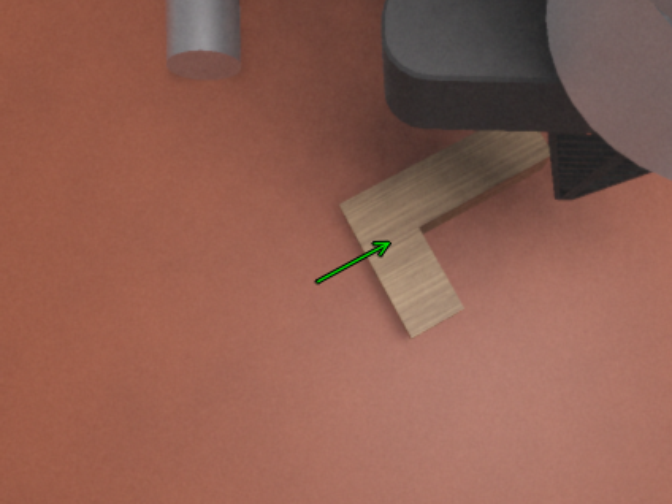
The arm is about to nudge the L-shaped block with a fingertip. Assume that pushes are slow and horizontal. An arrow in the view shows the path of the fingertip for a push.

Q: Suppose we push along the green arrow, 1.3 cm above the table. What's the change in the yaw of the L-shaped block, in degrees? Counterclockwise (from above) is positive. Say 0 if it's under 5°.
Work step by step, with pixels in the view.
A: The push goes from (317, 281) to (388, 243).
In the view, it goes mostly right.
The center of mass is at (436, 215).
The push's line passes through the center of mass.
Pushing right, through the center of mass, slides it with almost no turn.
Answer: 0
